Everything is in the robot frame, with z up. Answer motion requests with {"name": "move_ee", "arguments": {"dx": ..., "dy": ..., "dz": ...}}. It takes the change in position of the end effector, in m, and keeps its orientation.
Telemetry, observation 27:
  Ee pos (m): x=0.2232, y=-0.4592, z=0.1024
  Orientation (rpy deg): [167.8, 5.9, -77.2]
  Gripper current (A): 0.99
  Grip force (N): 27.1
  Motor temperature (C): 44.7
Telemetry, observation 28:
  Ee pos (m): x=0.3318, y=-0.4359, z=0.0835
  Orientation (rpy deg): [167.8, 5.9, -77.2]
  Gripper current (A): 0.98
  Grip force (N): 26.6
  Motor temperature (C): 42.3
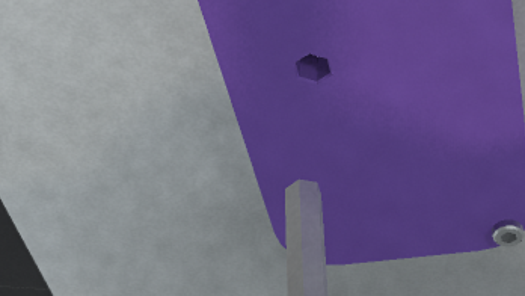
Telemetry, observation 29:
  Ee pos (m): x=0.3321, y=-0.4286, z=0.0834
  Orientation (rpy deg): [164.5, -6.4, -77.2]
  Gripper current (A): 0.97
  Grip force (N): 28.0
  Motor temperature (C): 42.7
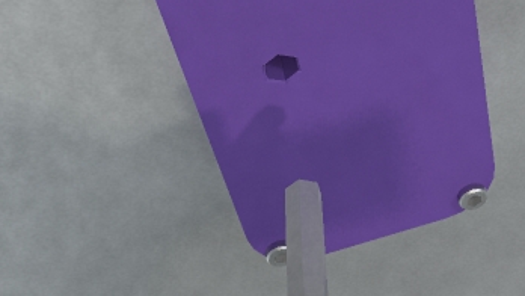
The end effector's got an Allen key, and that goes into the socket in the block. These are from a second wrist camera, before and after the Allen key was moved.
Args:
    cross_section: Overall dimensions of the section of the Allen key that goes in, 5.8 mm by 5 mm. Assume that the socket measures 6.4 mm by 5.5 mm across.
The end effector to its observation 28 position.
{"name": "move_ee", "arguments": {"dx": -0.0003, "dy": -0.0073, "dz": 0.0001}}

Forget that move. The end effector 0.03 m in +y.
{"name": "move_ee", "arguments": {"dx": 0.0000, "dy": 0.0300, "dz": 0.0000}}
